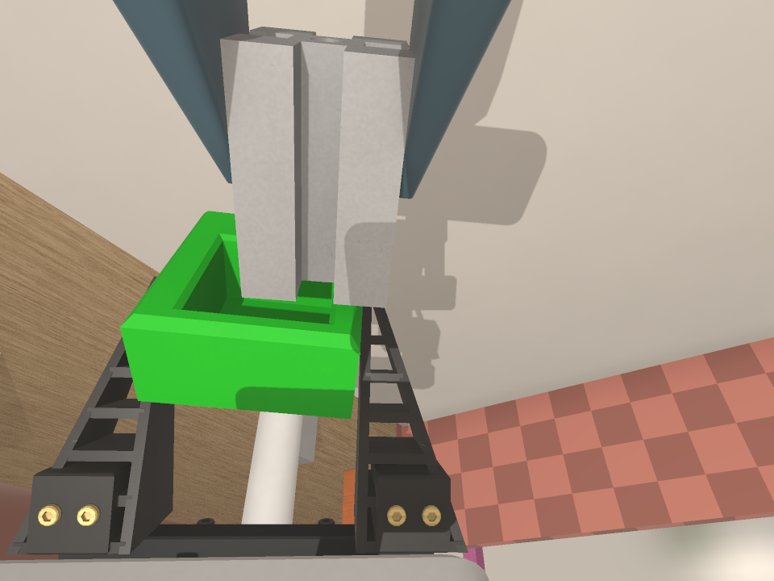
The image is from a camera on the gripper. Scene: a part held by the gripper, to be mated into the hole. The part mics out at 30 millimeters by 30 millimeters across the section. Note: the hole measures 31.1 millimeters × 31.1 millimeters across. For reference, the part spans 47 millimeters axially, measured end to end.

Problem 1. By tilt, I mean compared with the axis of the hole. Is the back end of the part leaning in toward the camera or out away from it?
away
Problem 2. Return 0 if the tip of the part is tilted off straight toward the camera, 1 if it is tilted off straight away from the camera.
0
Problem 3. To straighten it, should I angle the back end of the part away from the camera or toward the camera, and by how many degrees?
Toward the camera, 2 degrees
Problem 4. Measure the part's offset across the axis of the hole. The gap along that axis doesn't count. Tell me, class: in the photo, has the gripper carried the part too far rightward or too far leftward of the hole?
It has carried it too far rightward.
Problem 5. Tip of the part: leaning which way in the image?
Right
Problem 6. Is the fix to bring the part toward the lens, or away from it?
Away from the lens, 2 mm.
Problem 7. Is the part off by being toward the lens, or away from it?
Toward the lens, 2 mm.
